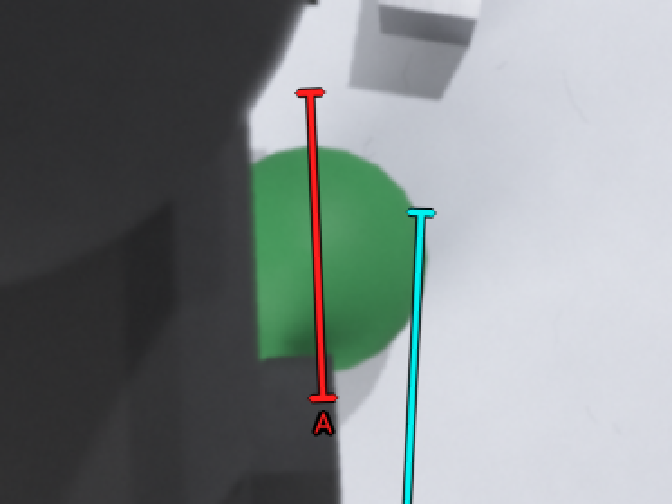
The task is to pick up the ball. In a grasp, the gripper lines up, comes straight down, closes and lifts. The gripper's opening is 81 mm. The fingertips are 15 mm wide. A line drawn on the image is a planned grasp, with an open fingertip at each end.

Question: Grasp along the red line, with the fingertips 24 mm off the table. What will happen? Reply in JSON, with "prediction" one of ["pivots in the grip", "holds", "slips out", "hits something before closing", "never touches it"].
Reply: {"prediction": "holds"}
